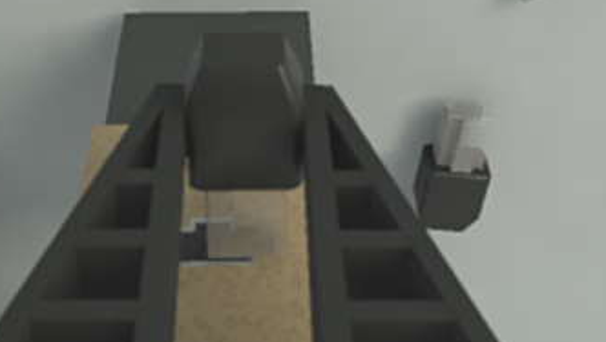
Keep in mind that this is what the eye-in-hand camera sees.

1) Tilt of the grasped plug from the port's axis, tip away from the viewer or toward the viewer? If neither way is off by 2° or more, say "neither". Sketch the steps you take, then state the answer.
If it were straight, the grasped plug would be seen about 49° from end-on
It's seen about 49° from end-on
Its tail end leans 49 - 49 = 0°
Answer: neither
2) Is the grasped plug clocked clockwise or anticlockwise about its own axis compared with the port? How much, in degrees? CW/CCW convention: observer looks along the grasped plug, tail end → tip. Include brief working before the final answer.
Across its tip, its midline runs from (208, 244) to (285, 243)
Matched to the port, that would run from (208, 244) to (285, 243)
So it's rolled about 0°
Answer: 0°
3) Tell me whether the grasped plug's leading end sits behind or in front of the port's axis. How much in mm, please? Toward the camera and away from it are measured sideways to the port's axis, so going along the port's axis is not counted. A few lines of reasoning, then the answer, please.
Tip at (247, 244), port at (211, 246)
Gap along the axis ≈ 0.2 mm
Pushed straight in, it lands at (247, 244)
Its miss has a component of 0.4 px away from the viewer
Scale that way ≈ 4.36 px/mm
Offset = 0.4 / 4.36 = 0.1 mm
Answer: behind, 0.1 mm
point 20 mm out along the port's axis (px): (207, 140)
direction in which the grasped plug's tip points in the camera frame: [0.01, 0.82, 0.57]
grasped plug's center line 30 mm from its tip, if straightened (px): (244, 78)
